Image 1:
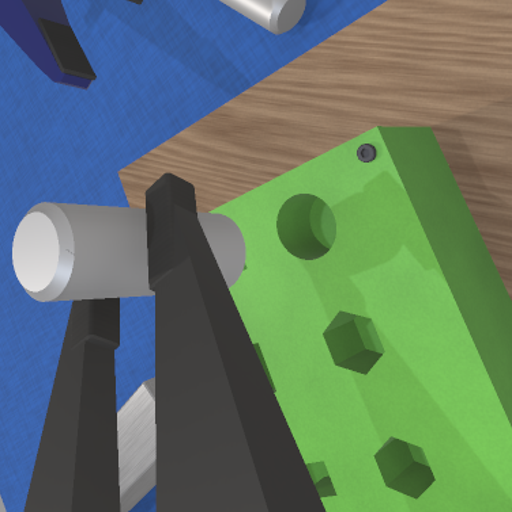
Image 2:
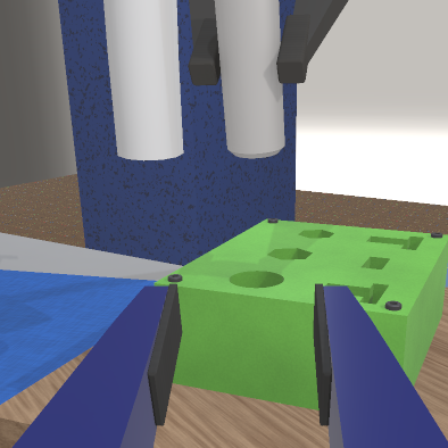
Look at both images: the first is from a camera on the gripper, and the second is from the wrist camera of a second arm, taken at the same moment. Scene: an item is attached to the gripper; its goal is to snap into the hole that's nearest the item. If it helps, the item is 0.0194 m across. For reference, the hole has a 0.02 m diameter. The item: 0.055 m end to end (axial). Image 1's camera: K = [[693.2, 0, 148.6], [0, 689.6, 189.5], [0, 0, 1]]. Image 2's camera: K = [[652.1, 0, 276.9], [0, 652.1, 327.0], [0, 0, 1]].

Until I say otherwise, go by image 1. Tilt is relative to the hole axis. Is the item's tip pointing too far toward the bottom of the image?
Yes
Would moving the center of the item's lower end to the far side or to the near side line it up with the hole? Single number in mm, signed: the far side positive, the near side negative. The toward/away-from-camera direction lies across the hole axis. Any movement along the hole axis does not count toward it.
0.8
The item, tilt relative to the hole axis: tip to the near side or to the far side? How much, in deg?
near side, 1 degree
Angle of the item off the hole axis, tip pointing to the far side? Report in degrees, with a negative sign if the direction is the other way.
-1
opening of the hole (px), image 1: [305, 226]
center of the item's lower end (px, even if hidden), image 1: [219, 252]
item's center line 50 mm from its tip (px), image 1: [57, 251]
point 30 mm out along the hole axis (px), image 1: [248, 238]
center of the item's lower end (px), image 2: [256, 152]
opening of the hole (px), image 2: [256, 279]
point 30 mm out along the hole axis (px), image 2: [255, 195]
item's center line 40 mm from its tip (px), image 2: [248, 21]
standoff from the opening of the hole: 44.3 mm
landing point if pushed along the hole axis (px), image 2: [257, 277]
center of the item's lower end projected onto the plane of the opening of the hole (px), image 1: [309, 232]
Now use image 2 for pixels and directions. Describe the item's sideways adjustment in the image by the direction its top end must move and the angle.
Right, 3°
